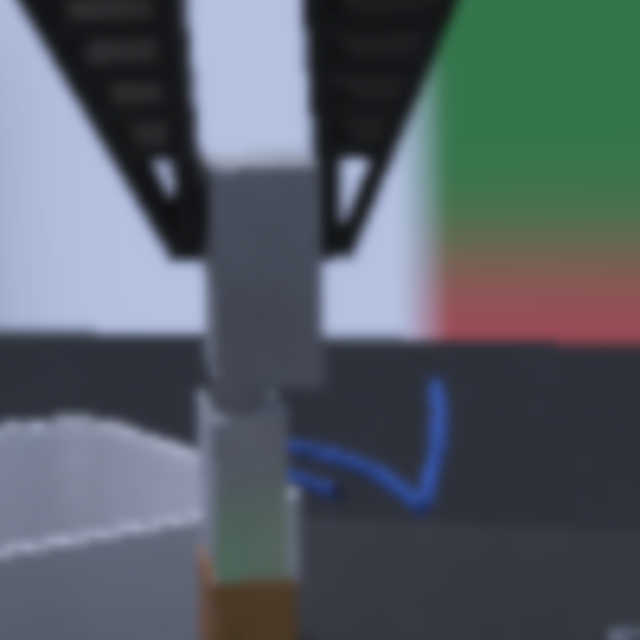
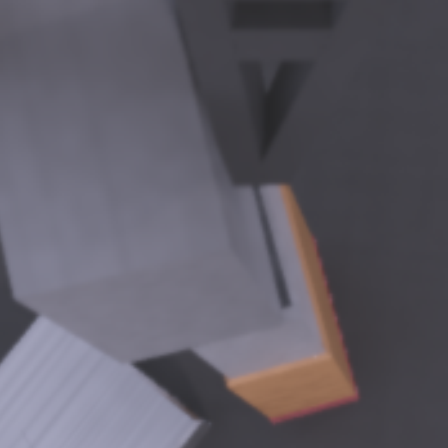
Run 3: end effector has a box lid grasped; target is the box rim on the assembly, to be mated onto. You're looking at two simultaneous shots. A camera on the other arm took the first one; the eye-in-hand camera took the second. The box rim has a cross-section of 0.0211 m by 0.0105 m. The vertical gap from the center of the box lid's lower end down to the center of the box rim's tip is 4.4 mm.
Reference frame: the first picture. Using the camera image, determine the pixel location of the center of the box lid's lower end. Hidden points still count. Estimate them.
[262, 372]
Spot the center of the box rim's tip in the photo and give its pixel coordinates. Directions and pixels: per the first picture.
[241, 401]
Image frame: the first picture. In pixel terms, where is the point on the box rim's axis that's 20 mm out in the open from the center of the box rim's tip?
[237, 262]
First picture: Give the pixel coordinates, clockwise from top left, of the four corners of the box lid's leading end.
[205, 357], [303, 354], [324, 387], [216, 391]
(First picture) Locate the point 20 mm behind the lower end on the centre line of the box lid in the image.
[259, 231]
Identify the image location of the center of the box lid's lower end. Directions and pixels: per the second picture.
[172, 208]
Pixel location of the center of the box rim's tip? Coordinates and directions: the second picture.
[216, 223]
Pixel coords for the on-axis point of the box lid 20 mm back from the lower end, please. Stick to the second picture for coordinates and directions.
[118, 139]
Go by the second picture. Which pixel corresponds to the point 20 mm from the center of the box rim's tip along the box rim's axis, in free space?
[173, 163]
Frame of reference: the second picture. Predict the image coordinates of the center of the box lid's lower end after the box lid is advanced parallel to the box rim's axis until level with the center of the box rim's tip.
[182, 220]
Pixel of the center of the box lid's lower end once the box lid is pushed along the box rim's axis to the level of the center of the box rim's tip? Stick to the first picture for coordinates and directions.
[262, 402]
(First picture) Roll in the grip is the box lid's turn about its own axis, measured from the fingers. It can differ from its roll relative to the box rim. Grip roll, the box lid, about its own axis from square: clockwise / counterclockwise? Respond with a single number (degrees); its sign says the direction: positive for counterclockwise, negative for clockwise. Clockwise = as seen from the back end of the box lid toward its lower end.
14
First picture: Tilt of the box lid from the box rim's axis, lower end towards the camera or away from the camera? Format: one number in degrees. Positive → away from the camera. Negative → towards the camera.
1
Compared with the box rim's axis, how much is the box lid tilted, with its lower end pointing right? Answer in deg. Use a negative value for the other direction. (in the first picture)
0
